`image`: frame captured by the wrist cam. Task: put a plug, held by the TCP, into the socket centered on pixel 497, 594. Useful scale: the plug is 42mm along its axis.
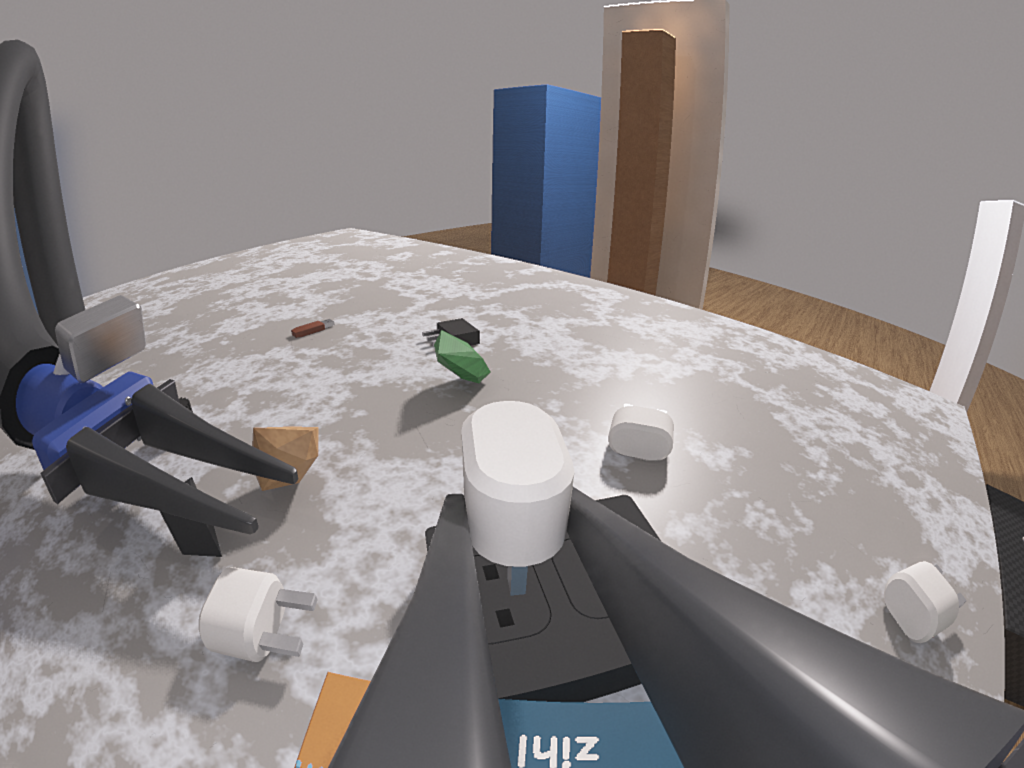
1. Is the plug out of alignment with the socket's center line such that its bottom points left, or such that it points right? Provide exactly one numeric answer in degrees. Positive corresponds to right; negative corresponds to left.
0
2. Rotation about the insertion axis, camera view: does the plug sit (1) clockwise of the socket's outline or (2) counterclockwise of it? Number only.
1
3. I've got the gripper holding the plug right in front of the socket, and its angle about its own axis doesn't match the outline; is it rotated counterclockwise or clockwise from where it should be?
It's rotated 7° clockwise from where it should be.
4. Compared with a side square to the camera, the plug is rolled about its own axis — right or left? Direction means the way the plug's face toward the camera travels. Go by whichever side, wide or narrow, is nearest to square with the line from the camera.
right
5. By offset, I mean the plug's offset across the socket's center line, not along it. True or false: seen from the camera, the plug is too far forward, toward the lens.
True
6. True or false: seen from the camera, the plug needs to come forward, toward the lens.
False
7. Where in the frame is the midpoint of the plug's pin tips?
[510, 557]
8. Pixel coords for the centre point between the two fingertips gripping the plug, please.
[510, 501]
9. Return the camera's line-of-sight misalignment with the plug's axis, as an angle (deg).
41
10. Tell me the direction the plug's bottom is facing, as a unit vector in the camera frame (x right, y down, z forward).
[-0.02, 0.88, 0.47]
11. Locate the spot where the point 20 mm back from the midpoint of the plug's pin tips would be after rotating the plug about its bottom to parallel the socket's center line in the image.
[512, 507]
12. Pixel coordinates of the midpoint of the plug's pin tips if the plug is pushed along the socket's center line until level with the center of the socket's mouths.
[507, 628]
